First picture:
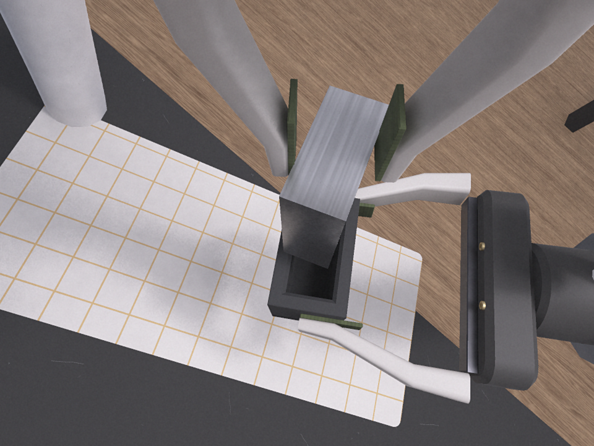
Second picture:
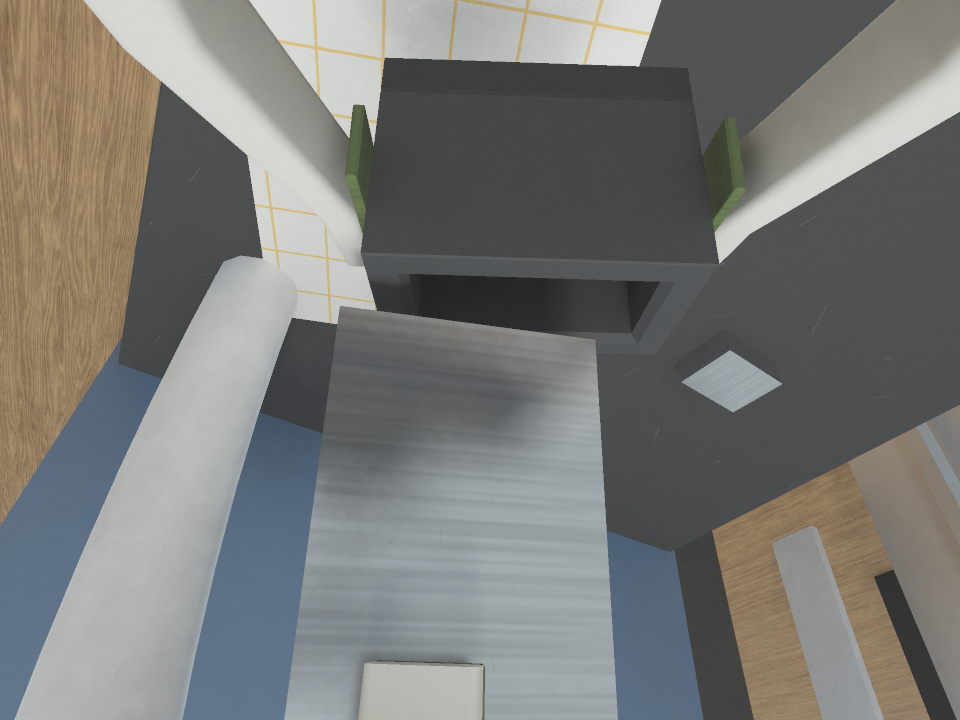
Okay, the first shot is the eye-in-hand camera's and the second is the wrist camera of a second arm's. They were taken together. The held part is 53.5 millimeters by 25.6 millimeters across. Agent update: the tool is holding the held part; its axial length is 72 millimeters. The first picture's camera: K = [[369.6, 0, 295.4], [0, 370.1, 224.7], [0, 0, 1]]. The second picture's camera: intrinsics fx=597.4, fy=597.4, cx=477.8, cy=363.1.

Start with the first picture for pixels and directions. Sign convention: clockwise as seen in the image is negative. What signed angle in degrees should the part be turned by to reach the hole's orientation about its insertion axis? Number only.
12

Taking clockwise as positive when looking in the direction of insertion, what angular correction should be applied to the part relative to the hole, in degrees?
-12°

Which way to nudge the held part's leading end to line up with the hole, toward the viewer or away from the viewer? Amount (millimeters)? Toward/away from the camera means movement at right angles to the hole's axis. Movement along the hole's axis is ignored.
15.7 mm toward

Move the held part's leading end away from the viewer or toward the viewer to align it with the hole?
Toward

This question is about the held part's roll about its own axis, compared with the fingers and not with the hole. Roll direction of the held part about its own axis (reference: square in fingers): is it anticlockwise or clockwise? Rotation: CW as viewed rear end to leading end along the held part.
Clockwise
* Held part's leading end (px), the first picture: (322, 217)
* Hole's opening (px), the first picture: (316, 248)
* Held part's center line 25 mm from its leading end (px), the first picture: (326, 199)
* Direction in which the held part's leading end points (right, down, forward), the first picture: [-0.01, 0.35, 0.94]
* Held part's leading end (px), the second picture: (460, 348)
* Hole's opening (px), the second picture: (529, 312)
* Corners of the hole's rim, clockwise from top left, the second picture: (407, 278), (663, 286), (631, 340), (417, 333)
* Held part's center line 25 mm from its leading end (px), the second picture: (455, 458)
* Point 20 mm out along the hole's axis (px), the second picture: (530, 393)
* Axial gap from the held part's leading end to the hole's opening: 10.2 mm
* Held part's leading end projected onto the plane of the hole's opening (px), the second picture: (462, 308)
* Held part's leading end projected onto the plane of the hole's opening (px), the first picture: (321, 223)
